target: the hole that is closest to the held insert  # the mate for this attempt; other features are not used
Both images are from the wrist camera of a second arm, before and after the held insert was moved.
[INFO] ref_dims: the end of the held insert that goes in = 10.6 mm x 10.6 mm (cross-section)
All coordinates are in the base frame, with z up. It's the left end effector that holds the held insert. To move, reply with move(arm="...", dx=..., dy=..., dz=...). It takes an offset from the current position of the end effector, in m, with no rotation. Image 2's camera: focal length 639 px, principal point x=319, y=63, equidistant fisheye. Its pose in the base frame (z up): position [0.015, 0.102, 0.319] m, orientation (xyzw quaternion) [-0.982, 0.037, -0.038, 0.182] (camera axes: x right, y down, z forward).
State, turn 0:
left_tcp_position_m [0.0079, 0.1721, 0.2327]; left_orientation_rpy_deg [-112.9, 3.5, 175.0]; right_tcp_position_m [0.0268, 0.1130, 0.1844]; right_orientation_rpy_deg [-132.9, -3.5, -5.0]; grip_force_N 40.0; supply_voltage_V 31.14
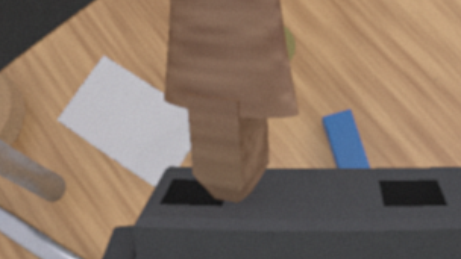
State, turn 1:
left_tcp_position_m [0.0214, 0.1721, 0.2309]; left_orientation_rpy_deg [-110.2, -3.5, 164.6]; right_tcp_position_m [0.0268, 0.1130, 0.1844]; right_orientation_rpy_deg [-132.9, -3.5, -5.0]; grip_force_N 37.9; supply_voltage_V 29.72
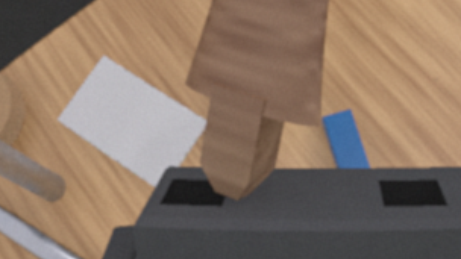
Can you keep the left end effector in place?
move(arm="left", dx=0.0000, dy=0.0000, dz=0.0000)

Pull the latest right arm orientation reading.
[-132.9, -3.5, -5.0]
